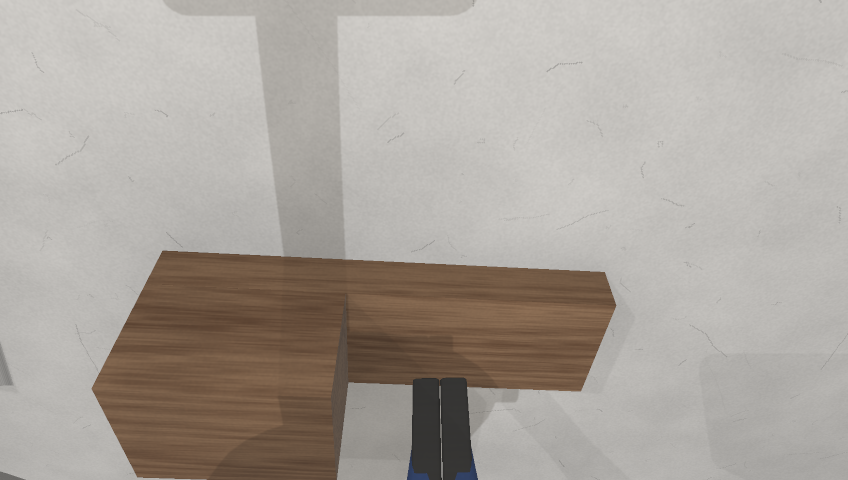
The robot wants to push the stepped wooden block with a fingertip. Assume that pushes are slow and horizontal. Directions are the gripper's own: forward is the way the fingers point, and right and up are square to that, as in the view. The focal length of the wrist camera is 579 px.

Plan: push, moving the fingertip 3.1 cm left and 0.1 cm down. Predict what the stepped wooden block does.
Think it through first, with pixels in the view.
The push goes from [439, 389] to [310, 393].
In the view, it goes mostly left.
The center of mass is at [316, 353]. Projected to the push's height, it's at [309, 393].
The push's line passes through the center of mass.
Pushing left, through the center of mass, slides it with almost no turn.
Answer: It slides along with almost no turn.

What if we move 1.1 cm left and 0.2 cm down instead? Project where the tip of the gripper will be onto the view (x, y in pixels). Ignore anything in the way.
[394, 395]

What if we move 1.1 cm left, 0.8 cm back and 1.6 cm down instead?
[398, 456]
